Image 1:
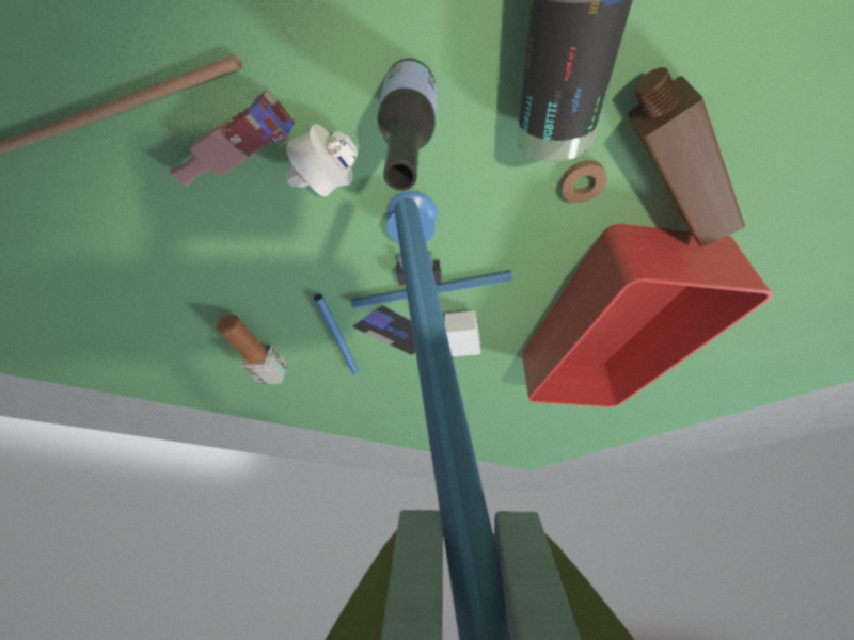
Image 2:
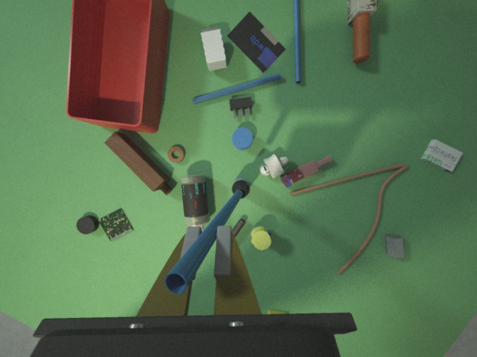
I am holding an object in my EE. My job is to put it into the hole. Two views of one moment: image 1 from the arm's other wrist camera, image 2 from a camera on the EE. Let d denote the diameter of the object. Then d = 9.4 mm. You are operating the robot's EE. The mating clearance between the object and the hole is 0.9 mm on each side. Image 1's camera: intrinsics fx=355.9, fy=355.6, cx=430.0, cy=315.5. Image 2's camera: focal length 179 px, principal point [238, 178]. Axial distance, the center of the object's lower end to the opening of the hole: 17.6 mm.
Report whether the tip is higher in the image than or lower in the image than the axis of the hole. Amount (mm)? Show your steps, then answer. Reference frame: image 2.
Tip at [239, 193], hole at [241, 193]
Gap along the axis ≈ 17.6 mm
Pushed straight in, it lands at [239, 191]
Its miss has a component of 2.0 px toward the top of the picture
Scale that way ≈ 0.75 px/mm
Offset = 2.0 / 0.75 = 2.7 mm
Final answer: Higher, 2.7 mm
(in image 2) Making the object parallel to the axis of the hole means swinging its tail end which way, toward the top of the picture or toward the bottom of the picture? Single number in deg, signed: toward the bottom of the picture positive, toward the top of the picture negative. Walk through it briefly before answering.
Tip at [239, 193]
50 mm back along its center line: [230, 205]
If it were straight, that would be at [239, 202]
The difference has a component of 3.9 px toward the bottom of the picture
At about 1.04 px/mm, that's 3.9 / 1.04 = 3.8 mm
Its tail end leans asin(3.8 / 50) = 4° that way, so its tip points toward the top of the picture
Final answer: -4
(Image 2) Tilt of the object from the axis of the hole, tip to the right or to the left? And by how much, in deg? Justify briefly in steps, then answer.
Tip at [239, 193]
50 mm back along its center line: [230, 205]
If it were straight, that would be at [239, 202]
The difference has a component of 8.9 px to the left
At about 1.06 px/mm, that's 8.9 / 1.06 = 8.4 mm
Its tail end leans asin(8.4 / 50) = 10° that way, so its tip points to the right
Final answer: Right, 10 deg
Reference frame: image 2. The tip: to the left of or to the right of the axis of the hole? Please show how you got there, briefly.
Tip at [239, 193], hole at [241, 193]
Gap along the axis ≈ 17.6 mm
Pushed straight in, it lands at [239, 191]
Its miss has a component of 2.4 px to the left
Scale that way ≈ 0.76 px/mm
Offset = 2.4 / 0.76 = 3.2 mm
Final answer: Left
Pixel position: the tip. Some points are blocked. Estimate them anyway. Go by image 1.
[405, 208]
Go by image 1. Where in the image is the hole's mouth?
[400, 176]
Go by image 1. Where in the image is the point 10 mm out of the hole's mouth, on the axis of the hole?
[398, 191]
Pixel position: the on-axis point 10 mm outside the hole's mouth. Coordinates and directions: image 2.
[241, 194]
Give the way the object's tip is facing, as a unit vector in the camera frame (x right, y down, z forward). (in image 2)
[0.17, -0.15, 0.98]
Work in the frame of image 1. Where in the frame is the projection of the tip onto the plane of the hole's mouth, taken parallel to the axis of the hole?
[408, 182]
